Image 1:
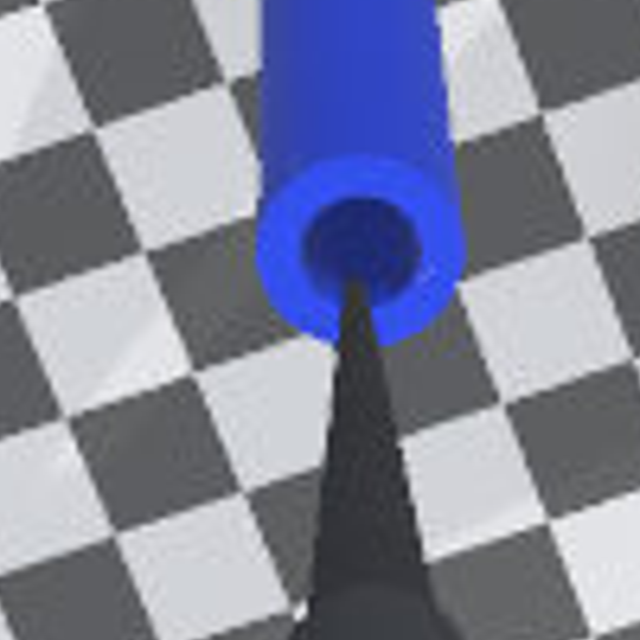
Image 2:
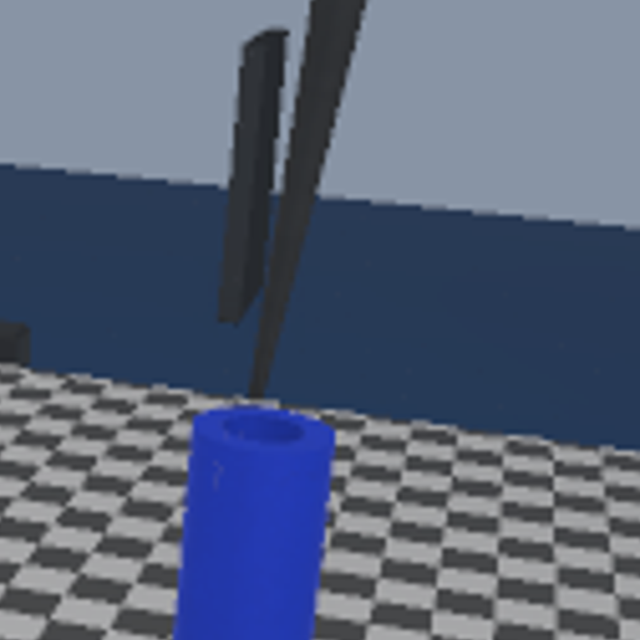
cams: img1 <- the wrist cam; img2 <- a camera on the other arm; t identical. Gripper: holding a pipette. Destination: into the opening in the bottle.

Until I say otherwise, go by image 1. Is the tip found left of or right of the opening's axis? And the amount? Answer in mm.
left, 0.4 mm

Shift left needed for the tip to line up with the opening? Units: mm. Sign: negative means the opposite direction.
-0.4

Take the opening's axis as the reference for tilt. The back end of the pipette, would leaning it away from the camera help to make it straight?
Yes

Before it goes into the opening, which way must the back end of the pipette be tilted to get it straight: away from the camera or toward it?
The back end must be tilted 6° away from the camera.

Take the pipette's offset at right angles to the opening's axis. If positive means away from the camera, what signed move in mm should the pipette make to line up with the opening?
-1.1 mm

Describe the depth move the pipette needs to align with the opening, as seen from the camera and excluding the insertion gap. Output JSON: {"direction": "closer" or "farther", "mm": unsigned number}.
{"direction": "closer", "mm": 1.1}
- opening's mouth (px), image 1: x=360, y=252
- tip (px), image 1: x=354, y=287
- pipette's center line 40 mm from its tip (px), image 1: x=368, y=550
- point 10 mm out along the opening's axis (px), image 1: x=364, y=328
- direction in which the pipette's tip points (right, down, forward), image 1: [-0.01, -0.21, 0.98]
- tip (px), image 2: x=254, y=399
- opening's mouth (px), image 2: x=263, y=428
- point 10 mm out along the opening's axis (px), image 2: x=276, y=300
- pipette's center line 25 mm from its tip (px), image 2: x=323, y=73
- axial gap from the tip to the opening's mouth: 1.9 mm
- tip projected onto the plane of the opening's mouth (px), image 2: x=252, y=424
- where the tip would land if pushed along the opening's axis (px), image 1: x=354, y=273

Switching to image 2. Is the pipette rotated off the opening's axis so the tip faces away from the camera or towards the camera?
away

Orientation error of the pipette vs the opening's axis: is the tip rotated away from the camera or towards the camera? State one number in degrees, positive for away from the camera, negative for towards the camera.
3
